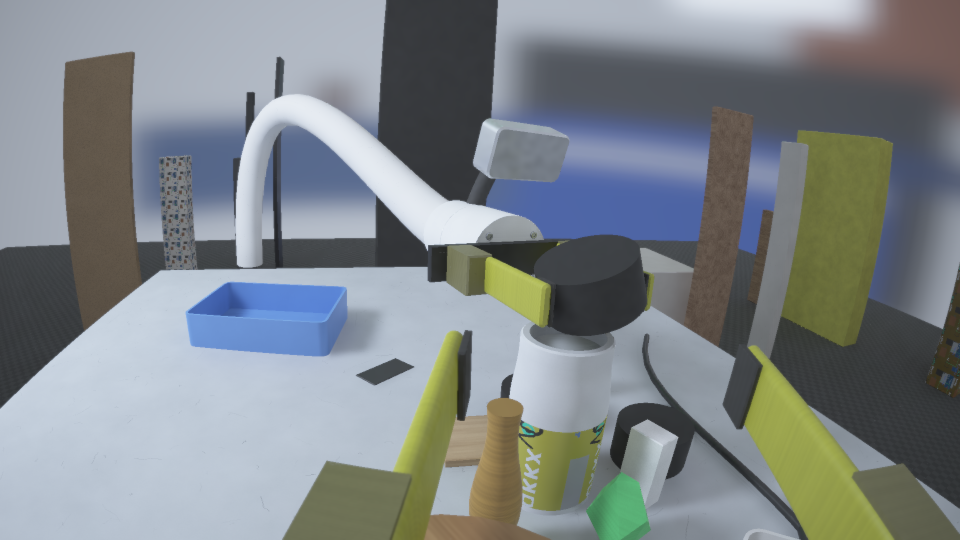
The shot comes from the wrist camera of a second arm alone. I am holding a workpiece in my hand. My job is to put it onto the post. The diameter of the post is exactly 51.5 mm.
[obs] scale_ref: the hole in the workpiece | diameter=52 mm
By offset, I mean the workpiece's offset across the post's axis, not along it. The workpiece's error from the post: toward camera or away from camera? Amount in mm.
Away from camera, 6.3 mm.
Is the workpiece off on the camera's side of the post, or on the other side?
the other side
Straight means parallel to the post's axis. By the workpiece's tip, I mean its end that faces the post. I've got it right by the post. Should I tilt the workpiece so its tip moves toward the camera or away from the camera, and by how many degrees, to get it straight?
Tip toward the camera, 13.6°
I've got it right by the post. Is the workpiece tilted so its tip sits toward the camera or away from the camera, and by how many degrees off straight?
Tip away from the camera, 13.6°
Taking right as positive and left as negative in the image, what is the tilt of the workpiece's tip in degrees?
16.7°
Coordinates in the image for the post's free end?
[568, 334]
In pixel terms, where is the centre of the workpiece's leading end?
[596, 305]
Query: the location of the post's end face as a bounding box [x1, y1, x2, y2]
[522, 317, 613, 353]
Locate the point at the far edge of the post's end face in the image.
[571, 318]
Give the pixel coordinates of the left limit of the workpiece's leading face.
[546, 312]
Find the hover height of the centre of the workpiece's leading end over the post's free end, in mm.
15.7 mm
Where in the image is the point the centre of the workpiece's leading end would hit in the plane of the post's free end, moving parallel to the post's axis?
[592, 333]
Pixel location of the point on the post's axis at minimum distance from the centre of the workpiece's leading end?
[572, 306]
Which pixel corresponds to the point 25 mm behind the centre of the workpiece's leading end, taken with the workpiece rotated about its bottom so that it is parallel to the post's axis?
[602, 260]
